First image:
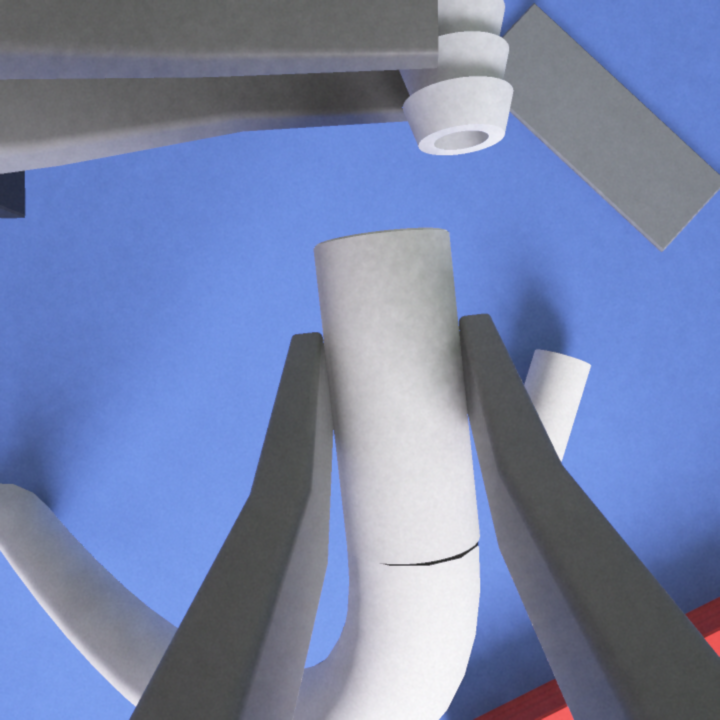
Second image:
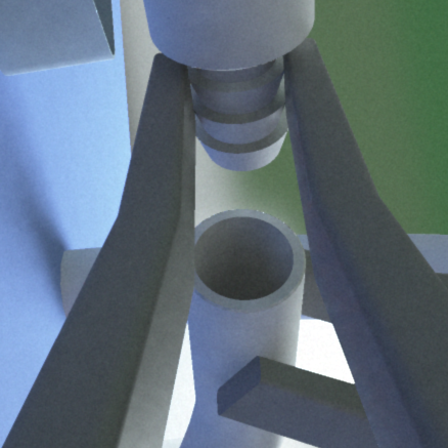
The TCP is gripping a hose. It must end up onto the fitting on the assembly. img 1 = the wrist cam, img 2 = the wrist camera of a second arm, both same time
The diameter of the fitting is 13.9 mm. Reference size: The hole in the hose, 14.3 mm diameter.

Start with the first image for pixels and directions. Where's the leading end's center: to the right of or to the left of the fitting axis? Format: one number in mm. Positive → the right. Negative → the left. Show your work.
Leading end at (380, 239), fitting at (461, 140)
Gap along the axis ≈ 11.1 mm
Pushed straight on, it lands at (372, 154)
Its miss has a component of 89.6 px to the left
Scale that way ≈ 7.82 px/mm
Offset = 89.6 / 7.82 = 11.5 mm
=> -11.5
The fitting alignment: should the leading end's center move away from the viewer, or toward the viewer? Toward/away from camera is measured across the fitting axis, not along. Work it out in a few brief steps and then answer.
The first image: leading end at (380, 239), fitting at (461, 140)
The second image: leading end at (243, 256), fitting at (243, 143)
Let g be the gap along the axis, d the offset away from the first image's camera, and s the offset to the right in the first image
s ≈ -11.5 mm
In the first image it looks 10.6 mm out along the axis: 0.95 g + 0.31 d + 0.02 s = 10.6
In the second image it looks -1.7 mm across the axis (right is positive): -1.0 d + 0.07 s = -1.7
Solving: g = 11.1 mm, d = 0.9 mm
=> toward
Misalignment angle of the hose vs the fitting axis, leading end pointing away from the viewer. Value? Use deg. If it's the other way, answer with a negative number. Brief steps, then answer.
If it were straight, the hose would be seen about 79° from end-on
It's seen about 83° from end-on
Its back end leans 83 - 79 = 4° away from the viewer, so its leading end points toward the viewer
=> -4
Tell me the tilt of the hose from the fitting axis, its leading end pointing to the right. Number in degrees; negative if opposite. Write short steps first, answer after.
Leading end at (380, 239)
30 mm back along its center line: (405, 465)
If it were straight, that would be at (403, 469)
The difference has a component of 1.1 px to the right
At about 7.61 px/mm, that's 1.1 / 7.61 = 0.1 mm
Its back end leans asin(0.1 / 30) = 0° that way
=> 0
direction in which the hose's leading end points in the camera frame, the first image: [-0.11, -0.99, -0.06]
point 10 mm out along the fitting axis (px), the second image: (248, 190)
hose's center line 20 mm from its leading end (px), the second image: (243, 330)
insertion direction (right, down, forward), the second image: [-0.13, -0.76, -0.63]
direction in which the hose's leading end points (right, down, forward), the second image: [-0.06, -0.76, -0.65]
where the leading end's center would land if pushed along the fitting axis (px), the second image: (236, 205)
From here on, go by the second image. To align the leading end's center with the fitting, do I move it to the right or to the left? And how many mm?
right, 1.8 mm
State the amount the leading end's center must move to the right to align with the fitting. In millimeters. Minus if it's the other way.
1.8
